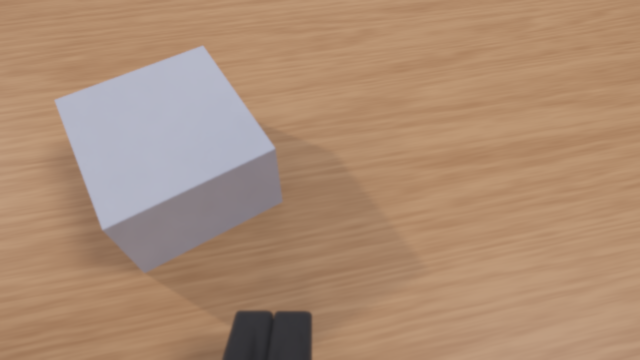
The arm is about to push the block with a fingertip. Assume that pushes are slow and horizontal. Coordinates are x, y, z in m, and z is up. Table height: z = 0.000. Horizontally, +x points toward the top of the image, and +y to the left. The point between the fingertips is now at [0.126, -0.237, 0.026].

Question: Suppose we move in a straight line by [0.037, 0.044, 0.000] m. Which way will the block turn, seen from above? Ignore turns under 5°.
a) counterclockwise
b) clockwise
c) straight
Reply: b

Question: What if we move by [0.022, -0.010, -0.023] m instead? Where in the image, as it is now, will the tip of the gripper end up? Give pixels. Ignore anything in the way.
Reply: [316, 280]

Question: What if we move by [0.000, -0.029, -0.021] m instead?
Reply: [384, 354]

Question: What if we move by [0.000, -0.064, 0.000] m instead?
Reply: [542, 337]

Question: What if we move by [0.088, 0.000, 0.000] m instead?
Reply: [289, 77]

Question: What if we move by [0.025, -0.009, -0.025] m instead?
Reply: [313, 273]
